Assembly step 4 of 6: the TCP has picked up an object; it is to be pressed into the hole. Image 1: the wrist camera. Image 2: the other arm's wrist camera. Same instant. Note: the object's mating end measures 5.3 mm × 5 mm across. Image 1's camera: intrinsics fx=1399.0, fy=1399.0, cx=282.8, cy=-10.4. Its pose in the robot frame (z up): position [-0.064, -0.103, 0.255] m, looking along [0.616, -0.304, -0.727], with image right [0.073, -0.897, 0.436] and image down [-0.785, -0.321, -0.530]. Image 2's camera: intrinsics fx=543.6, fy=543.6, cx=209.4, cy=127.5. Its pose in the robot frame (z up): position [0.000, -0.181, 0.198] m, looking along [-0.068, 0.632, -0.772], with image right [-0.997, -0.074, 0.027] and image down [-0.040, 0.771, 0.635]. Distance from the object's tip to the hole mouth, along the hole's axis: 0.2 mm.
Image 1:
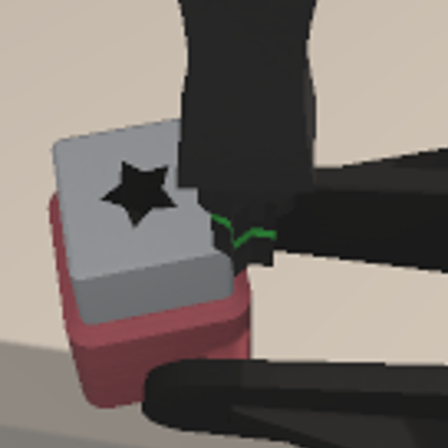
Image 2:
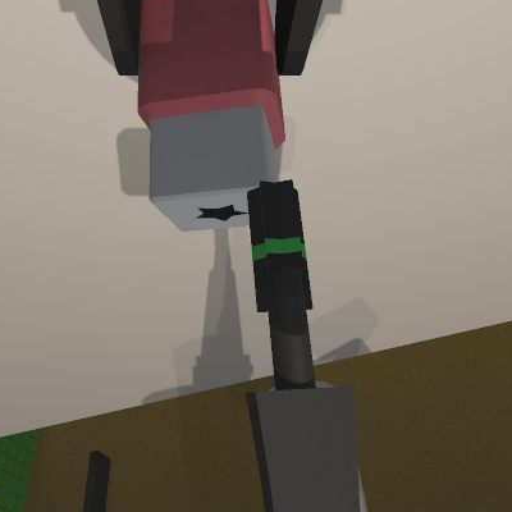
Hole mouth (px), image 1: [140, 191]
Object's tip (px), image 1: [246, 248]
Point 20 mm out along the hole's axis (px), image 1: [123, 63]
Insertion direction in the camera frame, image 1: [-0.02, 0.58, 0.81]
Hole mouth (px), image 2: [219, 213]
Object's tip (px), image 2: [273, 187]
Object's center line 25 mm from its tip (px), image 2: [305, 479]
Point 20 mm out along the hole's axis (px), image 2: [228, 407]
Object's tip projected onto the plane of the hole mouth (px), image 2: [273, 185]
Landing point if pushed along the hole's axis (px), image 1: [246, 249]
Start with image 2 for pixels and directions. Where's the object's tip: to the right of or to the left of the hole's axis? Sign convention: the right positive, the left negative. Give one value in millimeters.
5.9
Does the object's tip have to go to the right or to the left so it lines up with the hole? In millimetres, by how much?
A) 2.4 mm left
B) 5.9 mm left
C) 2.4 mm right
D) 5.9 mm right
B
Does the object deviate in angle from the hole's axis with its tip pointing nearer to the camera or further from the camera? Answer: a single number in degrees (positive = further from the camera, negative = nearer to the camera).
0
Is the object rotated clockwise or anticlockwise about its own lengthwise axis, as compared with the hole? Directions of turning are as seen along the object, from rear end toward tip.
Clockwise
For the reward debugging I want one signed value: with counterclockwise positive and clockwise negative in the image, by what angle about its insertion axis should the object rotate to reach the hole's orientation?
13°
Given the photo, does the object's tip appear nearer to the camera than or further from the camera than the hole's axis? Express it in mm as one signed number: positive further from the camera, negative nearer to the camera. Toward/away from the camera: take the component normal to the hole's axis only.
-8.5
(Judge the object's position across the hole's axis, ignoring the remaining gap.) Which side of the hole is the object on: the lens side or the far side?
the lens side
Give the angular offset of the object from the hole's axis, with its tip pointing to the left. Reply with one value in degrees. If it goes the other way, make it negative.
1
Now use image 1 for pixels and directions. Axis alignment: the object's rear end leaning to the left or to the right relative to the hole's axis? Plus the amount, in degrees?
0°
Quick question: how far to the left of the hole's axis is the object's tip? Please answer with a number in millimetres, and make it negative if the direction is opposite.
-8.4
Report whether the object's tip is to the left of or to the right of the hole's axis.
Right
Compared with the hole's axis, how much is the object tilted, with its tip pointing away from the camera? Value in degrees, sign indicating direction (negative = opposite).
1
